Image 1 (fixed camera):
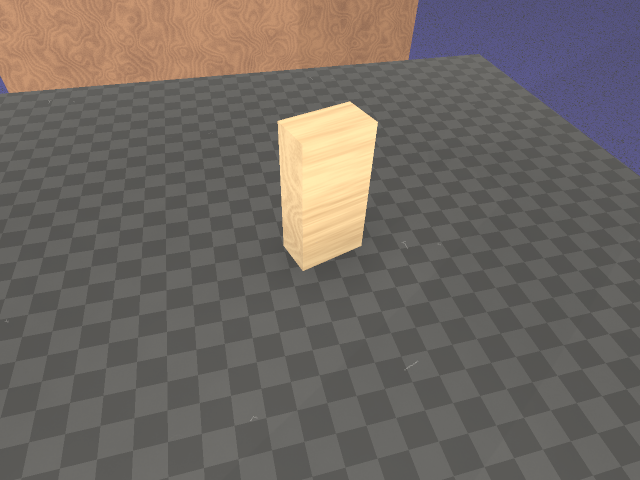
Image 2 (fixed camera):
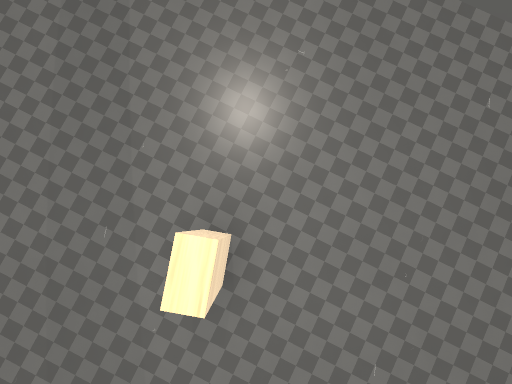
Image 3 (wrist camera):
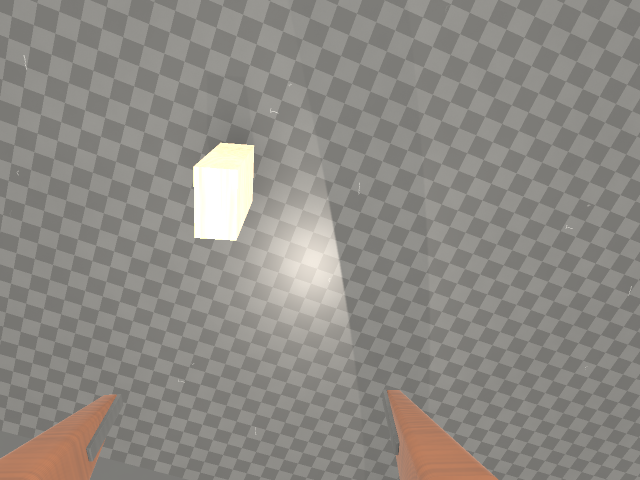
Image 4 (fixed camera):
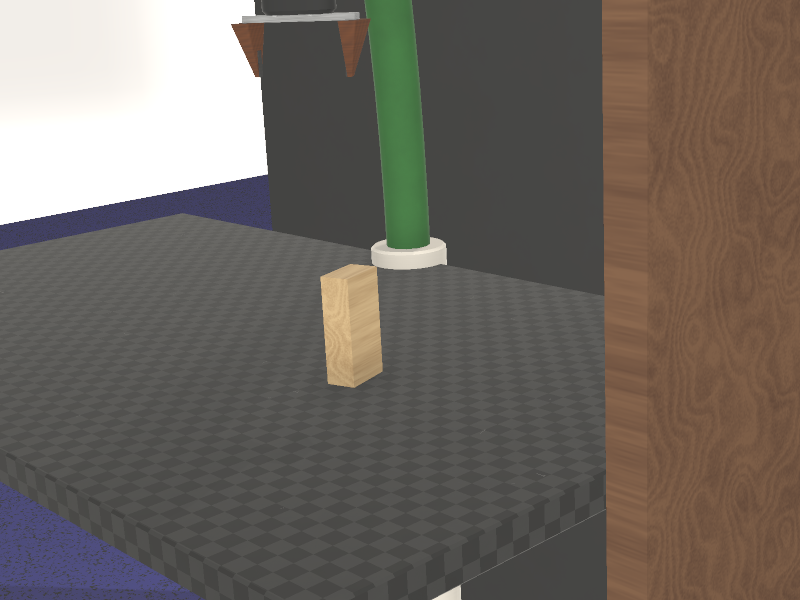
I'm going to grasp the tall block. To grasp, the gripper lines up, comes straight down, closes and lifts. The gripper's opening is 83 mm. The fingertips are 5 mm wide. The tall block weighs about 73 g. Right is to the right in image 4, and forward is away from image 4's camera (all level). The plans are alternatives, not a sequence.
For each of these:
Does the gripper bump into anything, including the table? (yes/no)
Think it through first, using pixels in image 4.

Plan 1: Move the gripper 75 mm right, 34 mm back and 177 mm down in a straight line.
Path of the gripper's tip: (303, 77) to (402, 285)
Height above the table: 258 mm to 81 mm
After 180 mm, a finger hits the tall block at (352, 265).
Answer: yes

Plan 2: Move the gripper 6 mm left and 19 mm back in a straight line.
Path of the gripper's tip: (303, 77) to (295, 79)
Height above the table: 258 mm to 258 mm
Nothing is in the way.
Answer: no

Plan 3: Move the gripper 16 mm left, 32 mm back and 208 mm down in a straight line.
Path of the gripper's tip: (303, 77) to (299, 324)
Height above the table: 258 mm to 50 mm
After 166 mm, a finger hits the tall block at (343, 275).
Answer: yes

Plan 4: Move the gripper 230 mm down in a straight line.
Path of the gripper's tip: (303, 77) to (322, 336)
Height above the table: 258 mm to 29 mm
After 164 mm, a finger hits the tall block at (358, 268).
Answer: yes
